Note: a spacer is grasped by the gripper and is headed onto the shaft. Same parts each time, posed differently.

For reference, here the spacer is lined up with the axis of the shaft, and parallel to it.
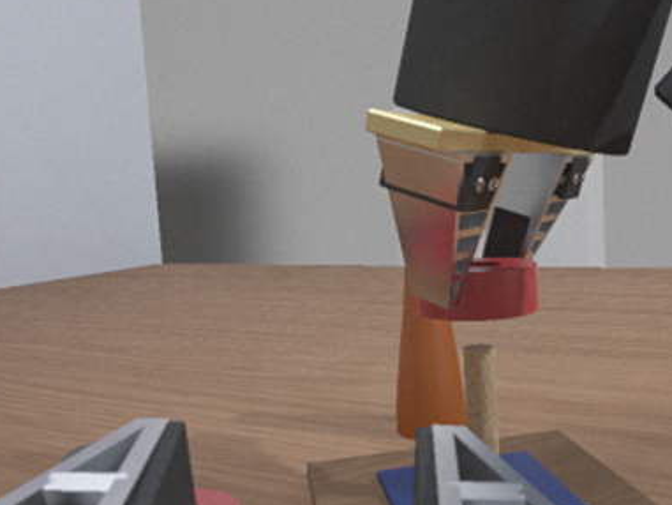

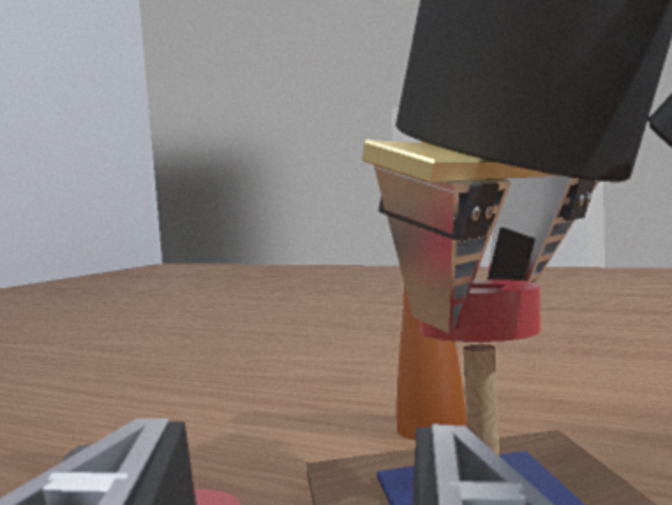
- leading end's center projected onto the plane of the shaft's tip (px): (480, 347)
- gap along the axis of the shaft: 5.9 mm

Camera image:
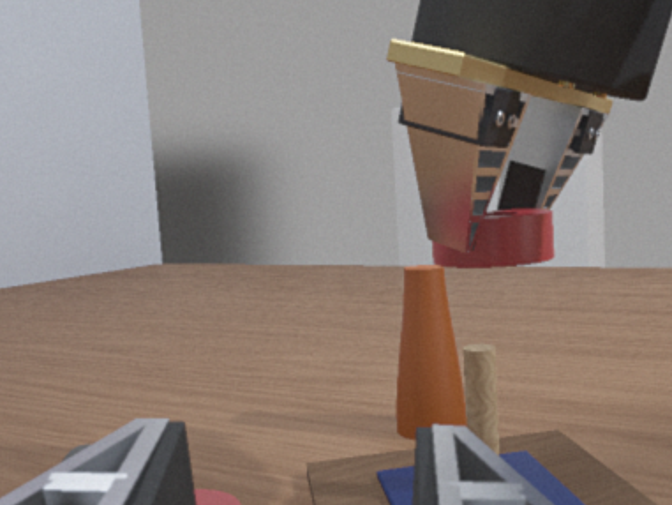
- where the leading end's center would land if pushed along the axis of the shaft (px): (496, 345)
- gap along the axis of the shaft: 31.7 mm

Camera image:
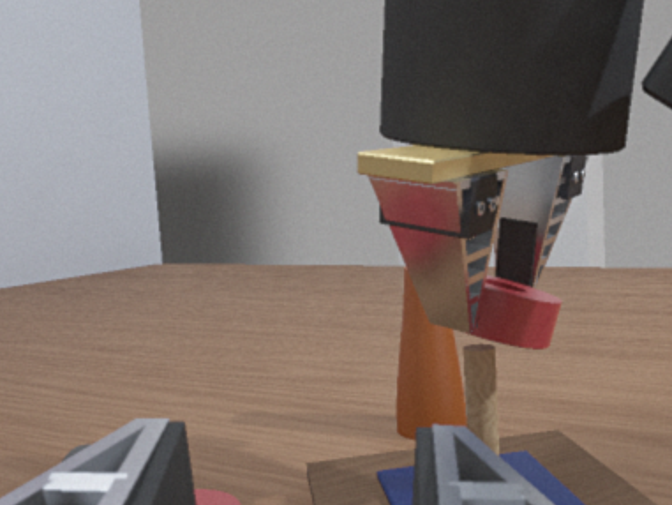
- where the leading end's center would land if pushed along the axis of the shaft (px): (490, 349)
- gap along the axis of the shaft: 7.4 mm

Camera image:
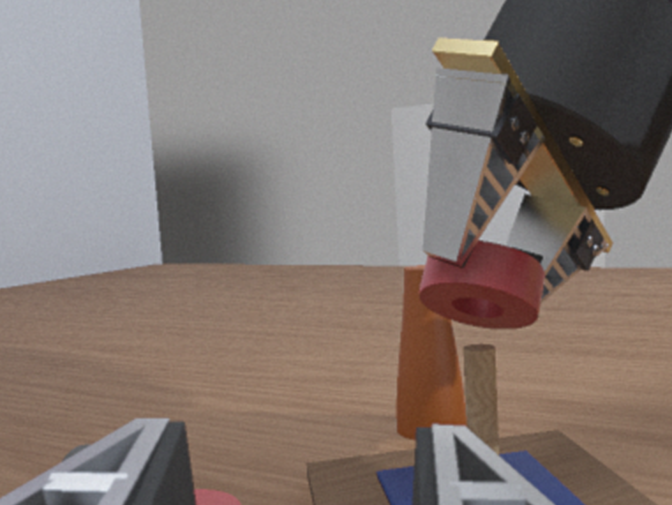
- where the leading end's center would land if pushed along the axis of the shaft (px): (479, 347)
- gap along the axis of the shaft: 14.7 mm

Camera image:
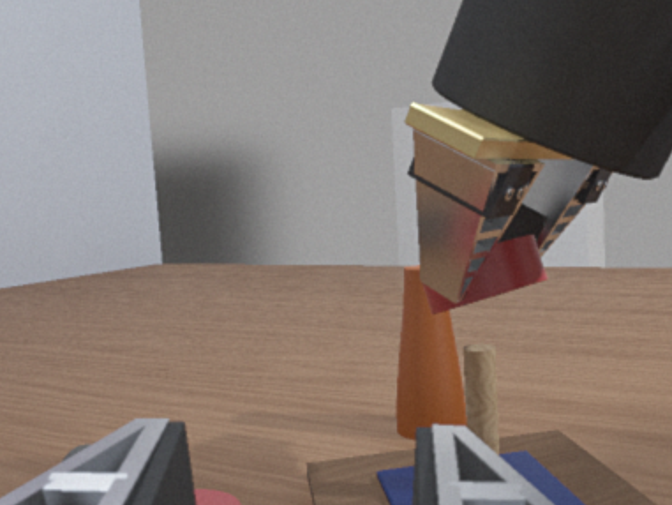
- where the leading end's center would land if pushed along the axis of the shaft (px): (491, 346)
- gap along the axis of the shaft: 18.2 mm

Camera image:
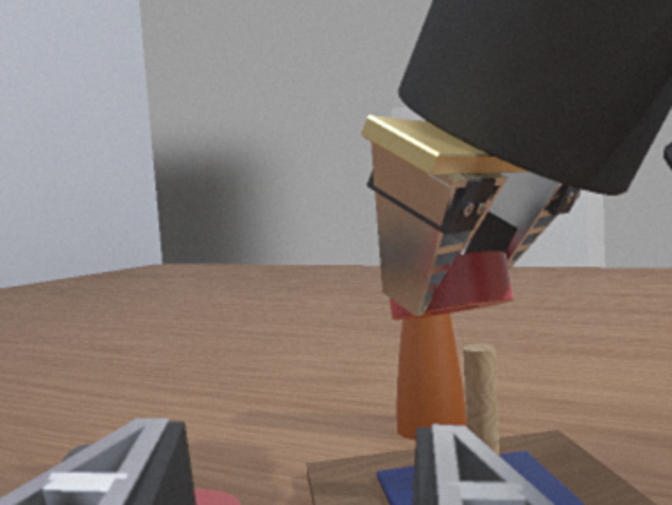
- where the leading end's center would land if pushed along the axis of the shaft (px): (454, 351)
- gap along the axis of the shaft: 15.1 mm
